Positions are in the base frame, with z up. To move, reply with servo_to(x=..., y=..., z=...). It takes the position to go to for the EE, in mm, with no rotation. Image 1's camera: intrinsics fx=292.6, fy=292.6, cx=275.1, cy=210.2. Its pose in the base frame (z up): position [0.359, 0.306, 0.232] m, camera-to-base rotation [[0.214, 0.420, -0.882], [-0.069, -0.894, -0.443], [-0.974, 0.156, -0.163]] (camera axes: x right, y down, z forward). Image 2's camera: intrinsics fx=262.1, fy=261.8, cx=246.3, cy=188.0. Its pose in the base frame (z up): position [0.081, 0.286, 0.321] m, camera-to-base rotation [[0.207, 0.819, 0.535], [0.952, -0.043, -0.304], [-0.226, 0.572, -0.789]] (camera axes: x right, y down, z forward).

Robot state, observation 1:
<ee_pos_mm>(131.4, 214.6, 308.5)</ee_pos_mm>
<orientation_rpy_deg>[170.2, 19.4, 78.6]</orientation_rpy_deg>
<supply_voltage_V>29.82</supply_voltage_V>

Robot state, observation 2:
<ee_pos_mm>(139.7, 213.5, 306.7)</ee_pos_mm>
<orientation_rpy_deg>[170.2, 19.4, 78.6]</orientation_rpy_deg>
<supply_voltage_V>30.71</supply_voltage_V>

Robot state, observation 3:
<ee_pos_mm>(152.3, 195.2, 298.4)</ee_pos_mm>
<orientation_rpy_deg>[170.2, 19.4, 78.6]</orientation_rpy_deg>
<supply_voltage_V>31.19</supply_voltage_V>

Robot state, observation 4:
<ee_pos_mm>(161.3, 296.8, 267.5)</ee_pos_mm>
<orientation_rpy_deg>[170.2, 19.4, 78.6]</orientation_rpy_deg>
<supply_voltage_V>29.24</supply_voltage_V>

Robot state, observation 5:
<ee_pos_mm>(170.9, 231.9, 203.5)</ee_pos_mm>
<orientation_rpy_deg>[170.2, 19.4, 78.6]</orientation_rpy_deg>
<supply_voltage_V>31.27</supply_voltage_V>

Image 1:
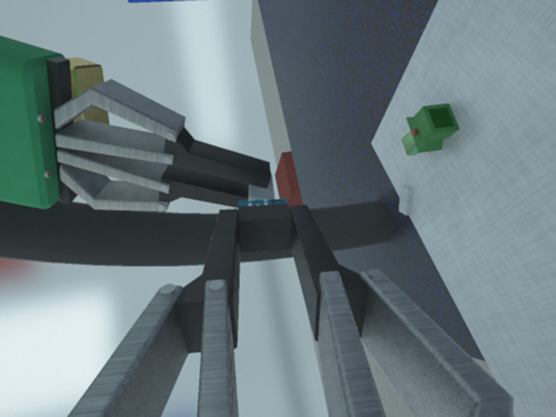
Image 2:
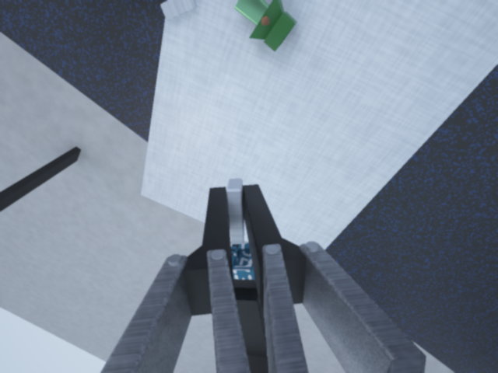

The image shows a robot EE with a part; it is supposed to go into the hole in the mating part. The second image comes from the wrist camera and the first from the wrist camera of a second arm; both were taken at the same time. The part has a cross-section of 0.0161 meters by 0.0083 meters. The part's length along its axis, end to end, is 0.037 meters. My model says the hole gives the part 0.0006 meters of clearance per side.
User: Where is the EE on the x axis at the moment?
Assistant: 170.9 mm
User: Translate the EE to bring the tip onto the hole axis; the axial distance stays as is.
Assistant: servo_to(x=170.9, y=231.6, z=203.5)
